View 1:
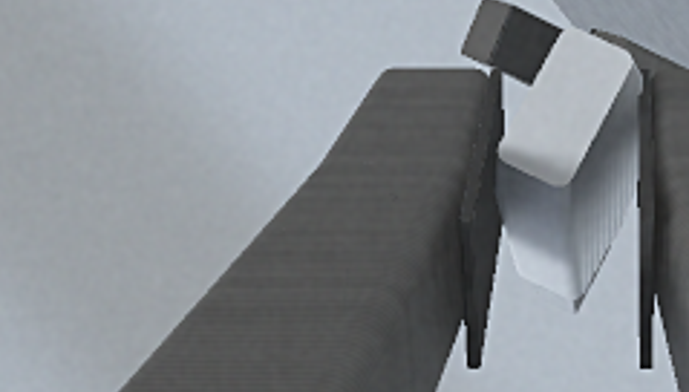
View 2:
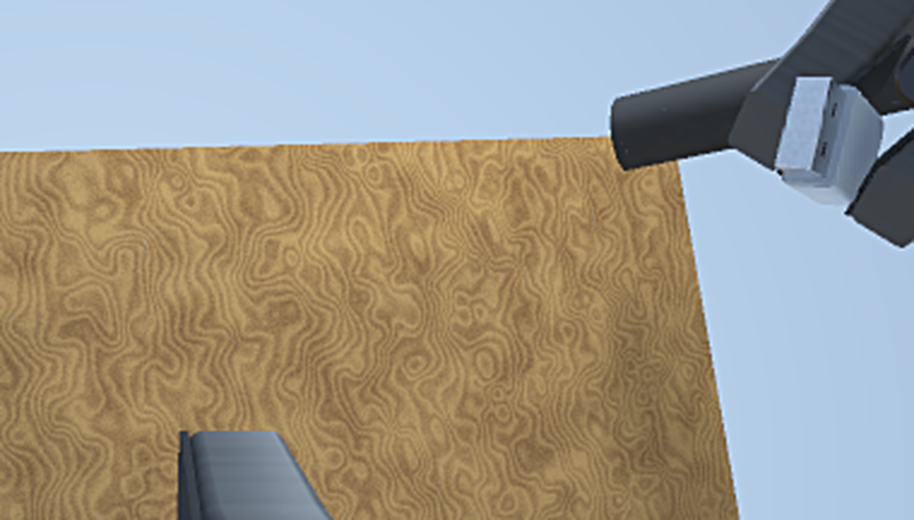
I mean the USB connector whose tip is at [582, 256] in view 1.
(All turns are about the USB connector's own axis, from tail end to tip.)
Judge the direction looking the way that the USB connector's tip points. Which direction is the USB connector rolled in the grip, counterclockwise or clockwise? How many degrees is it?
26° clockwise
